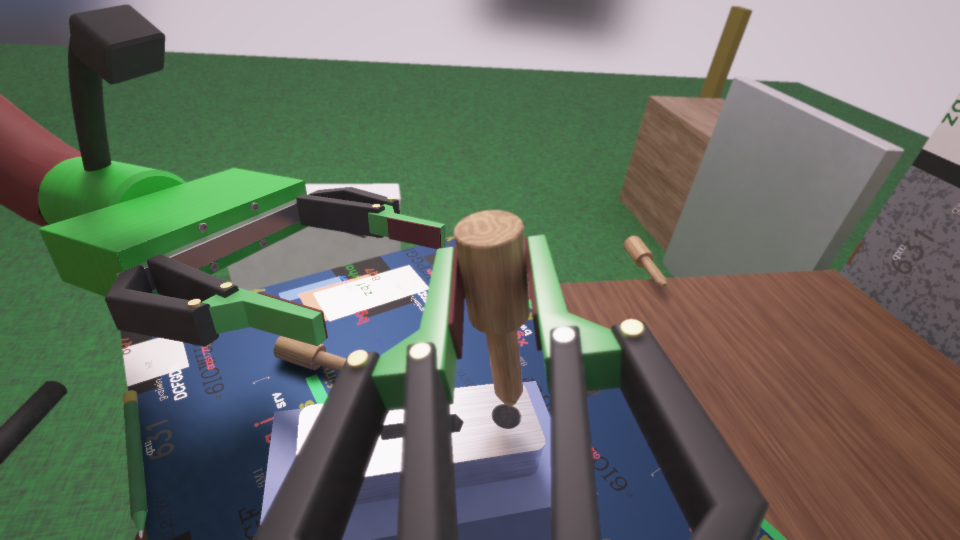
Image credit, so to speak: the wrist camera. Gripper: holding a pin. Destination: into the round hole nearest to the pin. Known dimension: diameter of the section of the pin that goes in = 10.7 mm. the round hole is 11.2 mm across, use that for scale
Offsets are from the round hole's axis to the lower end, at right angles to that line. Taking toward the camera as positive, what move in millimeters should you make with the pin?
-0.8 mm

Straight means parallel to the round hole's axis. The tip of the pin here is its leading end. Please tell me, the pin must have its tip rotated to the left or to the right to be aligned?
To the left.

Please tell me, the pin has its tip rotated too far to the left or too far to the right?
Too far to the right.

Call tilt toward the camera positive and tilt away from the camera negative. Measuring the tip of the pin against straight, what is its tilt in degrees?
-2.7°
